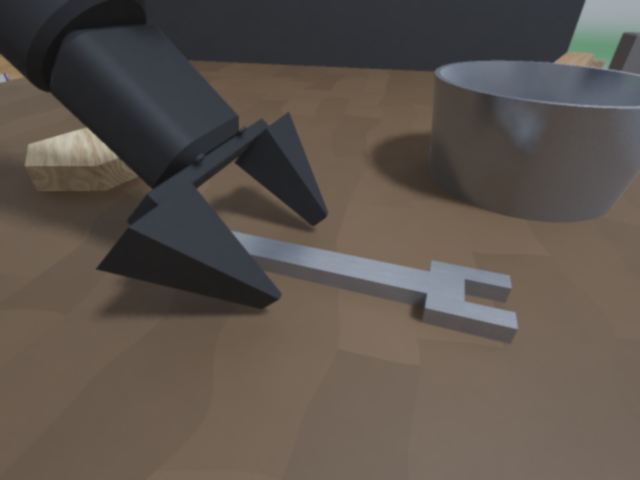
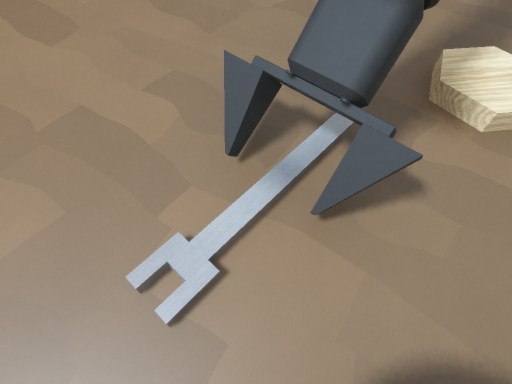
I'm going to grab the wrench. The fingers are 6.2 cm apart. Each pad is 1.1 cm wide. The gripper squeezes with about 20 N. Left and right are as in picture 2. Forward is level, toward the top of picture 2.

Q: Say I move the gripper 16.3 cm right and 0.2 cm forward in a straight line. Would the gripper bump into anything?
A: Yes.
